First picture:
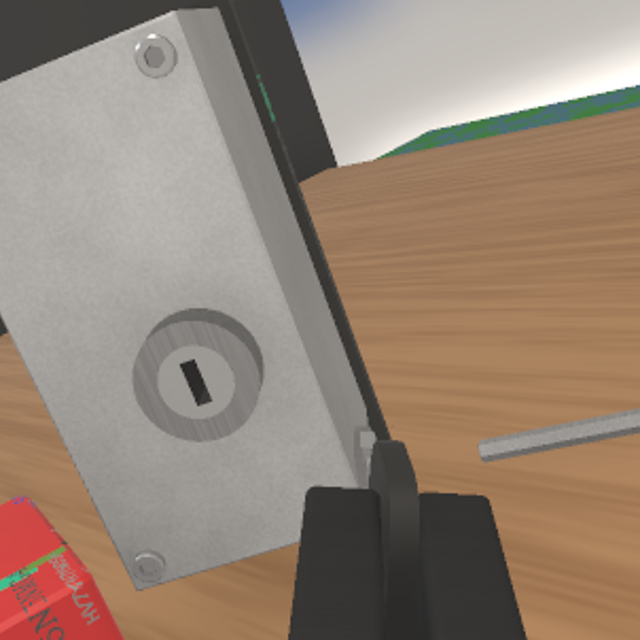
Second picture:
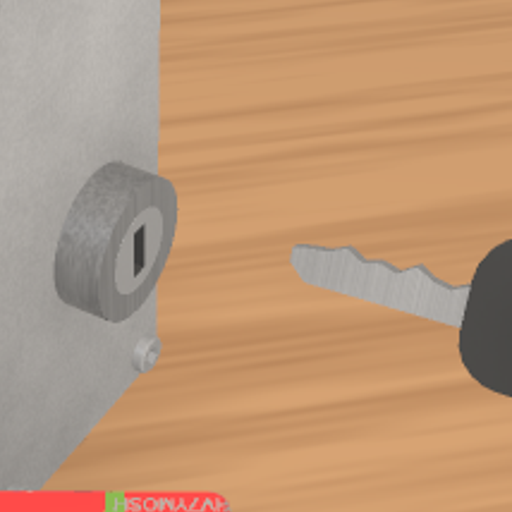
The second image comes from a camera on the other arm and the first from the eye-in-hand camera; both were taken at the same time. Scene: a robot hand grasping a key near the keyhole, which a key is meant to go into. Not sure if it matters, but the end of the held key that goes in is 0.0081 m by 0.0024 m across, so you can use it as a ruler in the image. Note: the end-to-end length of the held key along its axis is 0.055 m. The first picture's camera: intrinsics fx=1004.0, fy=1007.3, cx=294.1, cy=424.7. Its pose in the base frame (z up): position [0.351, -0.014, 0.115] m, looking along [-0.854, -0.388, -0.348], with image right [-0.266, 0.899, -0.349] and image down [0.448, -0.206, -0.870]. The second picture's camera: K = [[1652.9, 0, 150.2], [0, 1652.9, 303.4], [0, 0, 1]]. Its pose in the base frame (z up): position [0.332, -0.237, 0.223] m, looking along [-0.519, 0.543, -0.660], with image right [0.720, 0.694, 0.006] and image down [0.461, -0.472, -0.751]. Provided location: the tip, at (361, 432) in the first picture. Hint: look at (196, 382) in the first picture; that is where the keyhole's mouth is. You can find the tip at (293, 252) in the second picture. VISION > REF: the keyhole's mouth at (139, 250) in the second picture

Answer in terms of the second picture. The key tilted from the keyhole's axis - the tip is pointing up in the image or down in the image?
down
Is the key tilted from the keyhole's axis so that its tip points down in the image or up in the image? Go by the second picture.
down
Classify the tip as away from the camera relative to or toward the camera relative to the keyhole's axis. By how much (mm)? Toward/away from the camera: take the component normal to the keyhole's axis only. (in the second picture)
28.8 mm away
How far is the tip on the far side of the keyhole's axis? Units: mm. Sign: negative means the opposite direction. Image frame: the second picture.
28.8
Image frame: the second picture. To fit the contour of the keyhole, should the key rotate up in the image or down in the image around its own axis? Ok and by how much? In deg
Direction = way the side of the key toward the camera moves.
22 degrees down
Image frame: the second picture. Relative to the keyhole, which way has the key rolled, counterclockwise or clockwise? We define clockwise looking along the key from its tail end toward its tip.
clockwise
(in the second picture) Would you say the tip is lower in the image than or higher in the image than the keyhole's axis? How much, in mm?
8.3 mm higher
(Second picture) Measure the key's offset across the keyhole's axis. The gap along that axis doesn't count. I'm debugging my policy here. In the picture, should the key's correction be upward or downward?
Downward
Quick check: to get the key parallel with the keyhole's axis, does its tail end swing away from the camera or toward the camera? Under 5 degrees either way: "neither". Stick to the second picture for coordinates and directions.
neither
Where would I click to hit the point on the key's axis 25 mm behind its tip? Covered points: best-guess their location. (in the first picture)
(376, 493)
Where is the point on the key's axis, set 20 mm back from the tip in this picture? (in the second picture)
(410, 285)
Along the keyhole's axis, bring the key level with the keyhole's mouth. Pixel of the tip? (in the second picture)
(221, 225)
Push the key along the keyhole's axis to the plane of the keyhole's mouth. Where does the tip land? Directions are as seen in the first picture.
(360, 403)
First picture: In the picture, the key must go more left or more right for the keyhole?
More left
